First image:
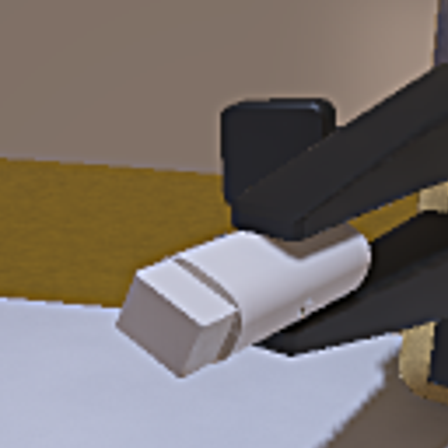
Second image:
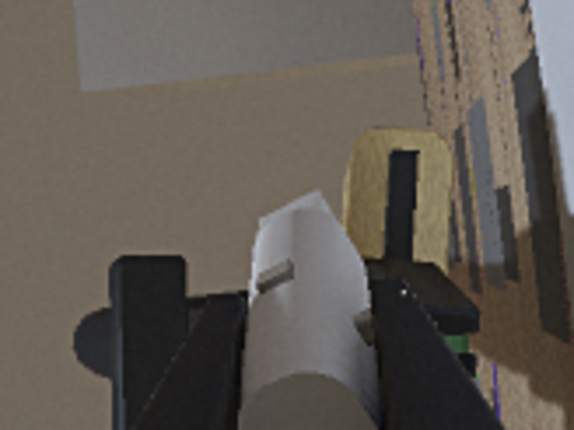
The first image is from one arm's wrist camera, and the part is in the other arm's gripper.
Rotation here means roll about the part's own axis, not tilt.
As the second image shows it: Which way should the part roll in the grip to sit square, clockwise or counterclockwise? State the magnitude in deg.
Clockwise, 22°
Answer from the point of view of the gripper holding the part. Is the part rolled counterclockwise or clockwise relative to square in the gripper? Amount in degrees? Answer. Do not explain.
Counterclockwise, 22°
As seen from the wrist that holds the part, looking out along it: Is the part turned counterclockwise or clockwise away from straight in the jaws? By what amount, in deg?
Counterclockwise, 22°
